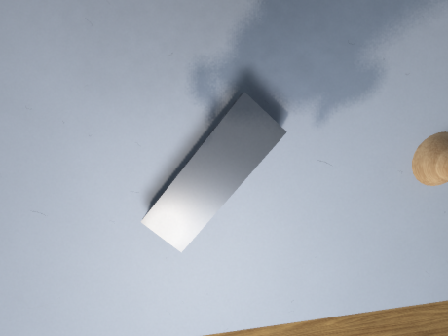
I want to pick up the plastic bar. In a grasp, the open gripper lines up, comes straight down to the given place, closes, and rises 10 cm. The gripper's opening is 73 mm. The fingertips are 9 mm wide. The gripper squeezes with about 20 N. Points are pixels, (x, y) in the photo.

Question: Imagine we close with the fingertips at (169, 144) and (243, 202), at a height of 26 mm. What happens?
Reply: It's held firmly, and lifts cleanly.
